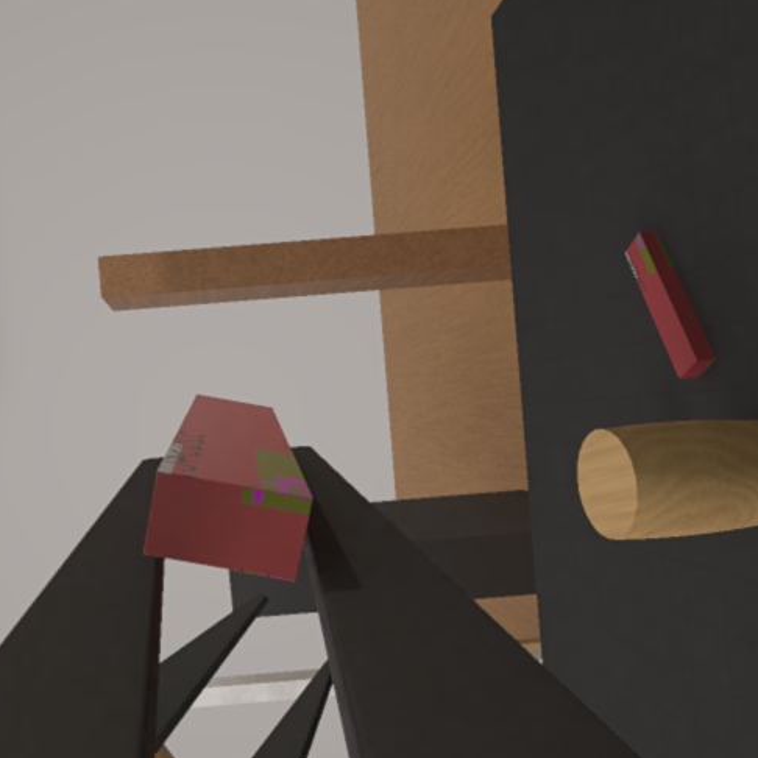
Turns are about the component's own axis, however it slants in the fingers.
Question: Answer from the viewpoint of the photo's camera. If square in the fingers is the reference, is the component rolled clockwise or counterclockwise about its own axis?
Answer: clockwise
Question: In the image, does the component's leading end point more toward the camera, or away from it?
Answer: away
